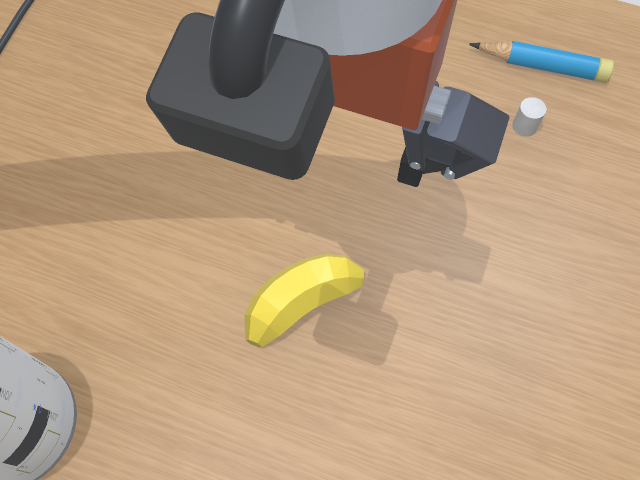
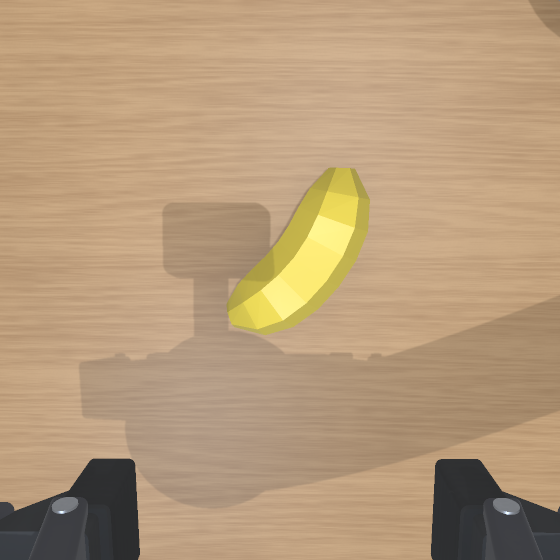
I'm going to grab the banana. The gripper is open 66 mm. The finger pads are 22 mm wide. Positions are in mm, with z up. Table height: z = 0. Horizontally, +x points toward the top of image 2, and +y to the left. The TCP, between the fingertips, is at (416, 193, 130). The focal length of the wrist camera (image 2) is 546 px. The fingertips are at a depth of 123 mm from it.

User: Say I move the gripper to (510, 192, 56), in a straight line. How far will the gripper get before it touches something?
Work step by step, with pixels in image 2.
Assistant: Path of the gripper's tip: (284, 508) to (287, 113)
Height above the table: 130 mm to 56 mm
Nothing is in the way.
Answer: All the way

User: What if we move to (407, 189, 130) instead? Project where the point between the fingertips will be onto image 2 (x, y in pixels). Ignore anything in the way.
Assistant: (303, 544)

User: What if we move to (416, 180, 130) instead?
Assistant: (342, 509)

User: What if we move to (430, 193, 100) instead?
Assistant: (283, 396)

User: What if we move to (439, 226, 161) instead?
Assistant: (79, 488)

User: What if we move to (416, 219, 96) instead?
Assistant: (193, 438)

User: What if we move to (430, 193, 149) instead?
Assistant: (285, 496)

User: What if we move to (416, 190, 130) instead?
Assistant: (298, 508)
